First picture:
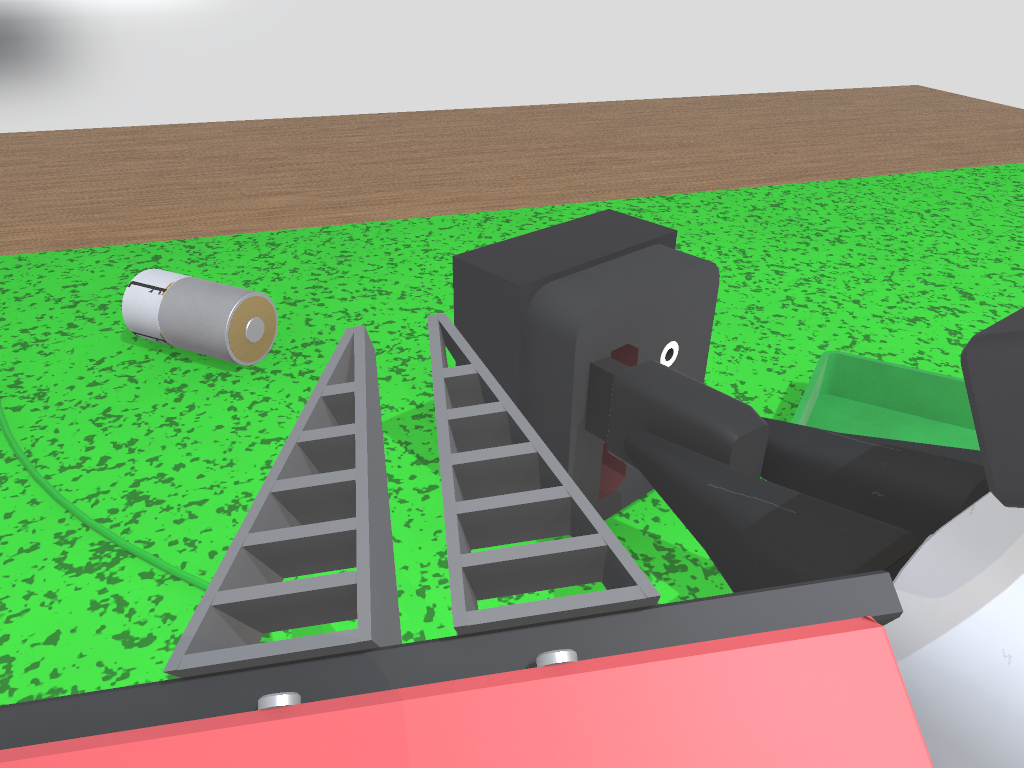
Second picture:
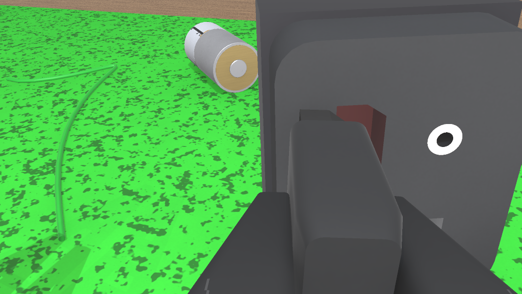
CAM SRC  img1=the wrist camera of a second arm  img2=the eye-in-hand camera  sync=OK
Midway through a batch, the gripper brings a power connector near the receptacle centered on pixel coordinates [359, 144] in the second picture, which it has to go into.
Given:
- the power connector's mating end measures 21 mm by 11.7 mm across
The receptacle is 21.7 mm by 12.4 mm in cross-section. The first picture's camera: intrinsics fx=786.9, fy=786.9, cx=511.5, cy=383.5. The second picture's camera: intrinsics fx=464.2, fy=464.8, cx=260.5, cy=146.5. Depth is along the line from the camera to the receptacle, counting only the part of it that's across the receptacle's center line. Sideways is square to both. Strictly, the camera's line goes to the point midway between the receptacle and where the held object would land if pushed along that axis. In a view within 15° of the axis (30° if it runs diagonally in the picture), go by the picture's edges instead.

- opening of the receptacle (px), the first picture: (622, 377)
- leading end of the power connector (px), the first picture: (602, 390)
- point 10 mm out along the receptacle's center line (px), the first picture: (649, 391)
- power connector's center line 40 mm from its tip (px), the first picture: (714, 451)
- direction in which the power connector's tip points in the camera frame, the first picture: [-0.61, -0.37, 0.70]
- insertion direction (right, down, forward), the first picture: [-0.67, -0.38, 0.63]
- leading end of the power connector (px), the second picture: (320, 148)
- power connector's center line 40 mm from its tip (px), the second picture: (340, 253)
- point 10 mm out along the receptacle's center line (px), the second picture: (369, 164)
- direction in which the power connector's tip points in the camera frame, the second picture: [0.03, -0.45, 0.89]
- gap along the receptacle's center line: 1 mm
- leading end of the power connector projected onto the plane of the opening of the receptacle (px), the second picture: (320, 146)
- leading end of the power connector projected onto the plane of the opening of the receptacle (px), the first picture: (599, 389)
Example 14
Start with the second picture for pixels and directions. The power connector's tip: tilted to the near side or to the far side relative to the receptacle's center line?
far side
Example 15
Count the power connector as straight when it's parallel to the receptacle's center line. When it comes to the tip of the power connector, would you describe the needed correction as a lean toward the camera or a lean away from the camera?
Toward
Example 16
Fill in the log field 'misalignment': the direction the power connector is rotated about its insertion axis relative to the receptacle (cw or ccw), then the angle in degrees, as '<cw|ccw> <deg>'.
cw 3
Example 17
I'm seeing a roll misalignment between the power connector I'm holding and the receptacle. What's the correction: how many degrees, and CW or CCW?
3° CCW
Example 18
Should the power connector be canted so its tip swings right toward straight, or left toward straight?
Left
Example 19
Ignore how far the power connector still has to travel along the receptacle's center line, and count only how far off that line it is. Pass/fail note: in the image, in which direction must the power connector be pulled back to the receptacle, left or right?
Right
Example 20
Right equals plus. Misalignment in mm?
-9 mm
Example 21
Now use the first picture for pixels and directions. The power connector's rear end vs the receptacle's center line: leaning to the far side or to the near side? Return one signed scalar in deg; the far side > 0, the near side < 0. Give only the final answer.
-5
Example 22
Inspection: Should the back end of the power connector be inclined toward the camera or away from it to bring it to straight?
The back end should be inclined 5° away from the camera.
